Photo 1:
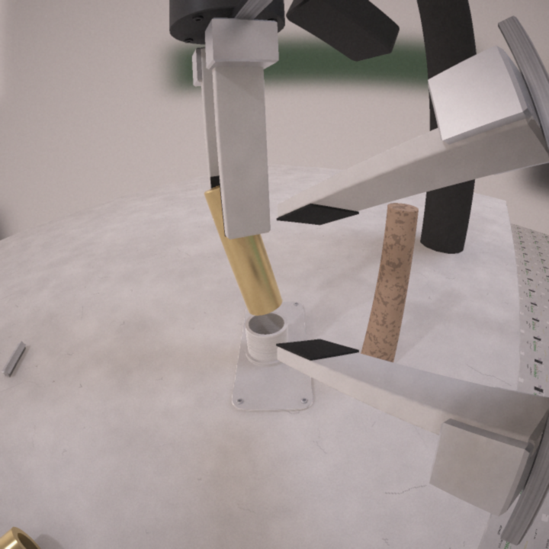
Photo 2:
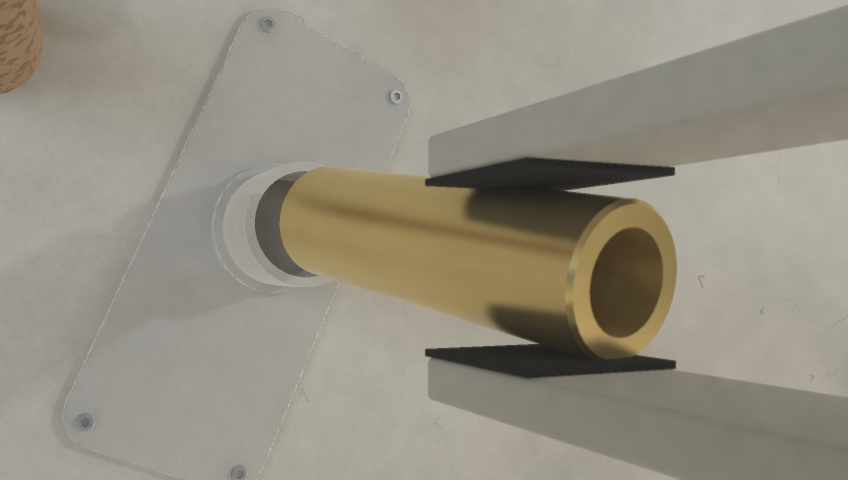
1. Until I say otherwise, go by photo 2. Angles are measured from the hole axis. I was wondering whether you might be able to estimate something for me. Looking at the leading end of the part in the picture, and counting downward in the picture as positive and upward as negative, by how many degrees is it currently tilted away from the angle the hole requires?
-10°
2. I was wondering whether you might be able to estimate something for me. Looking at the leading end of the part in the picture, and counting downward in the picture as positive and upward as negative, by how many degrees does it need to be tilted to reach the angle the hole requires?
+10°
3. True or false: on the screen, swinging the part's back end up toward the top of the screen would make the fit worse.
False
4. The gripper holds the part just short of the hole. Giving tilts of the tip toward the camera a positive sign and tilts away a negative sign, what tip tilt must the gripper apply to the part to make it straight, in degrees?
-11°
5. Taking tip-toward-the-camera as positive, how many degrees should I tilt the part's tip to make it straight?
-11 degrees
